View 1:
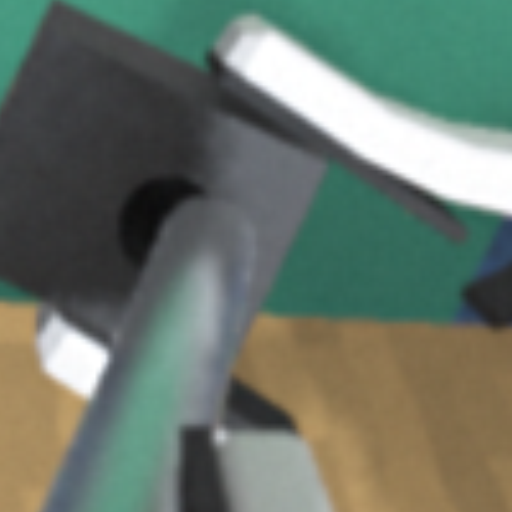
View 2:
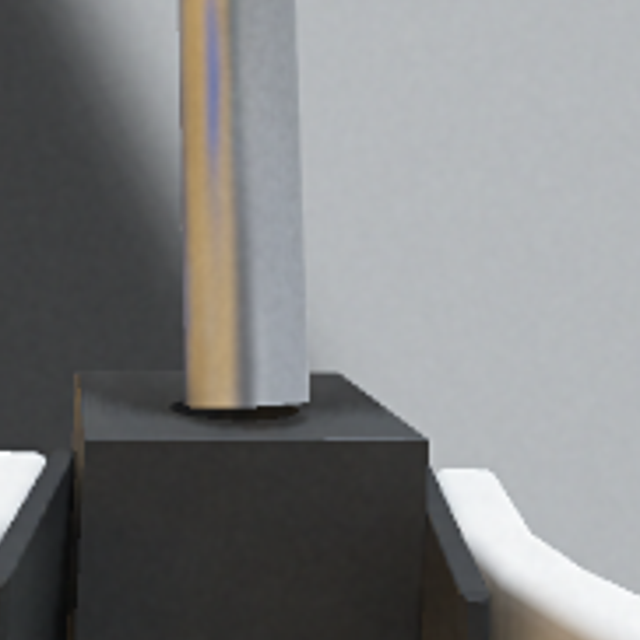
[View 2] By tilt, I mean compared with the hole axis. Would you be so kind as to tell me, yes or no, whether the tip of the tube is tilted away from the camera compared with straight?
No
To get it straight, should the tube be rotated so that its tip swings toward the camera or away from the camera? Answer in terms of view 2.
Away from the camera
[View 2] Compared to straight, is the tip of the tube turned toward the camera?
Yes
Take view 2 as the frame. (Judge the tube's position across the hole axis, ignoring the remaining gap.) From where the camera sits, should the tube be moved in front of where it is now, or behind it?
behind
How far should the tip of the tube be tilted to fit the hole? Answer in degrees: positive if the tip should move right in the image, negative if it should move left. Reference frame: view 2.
-3.8°
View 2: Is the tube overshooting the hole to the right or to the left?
right
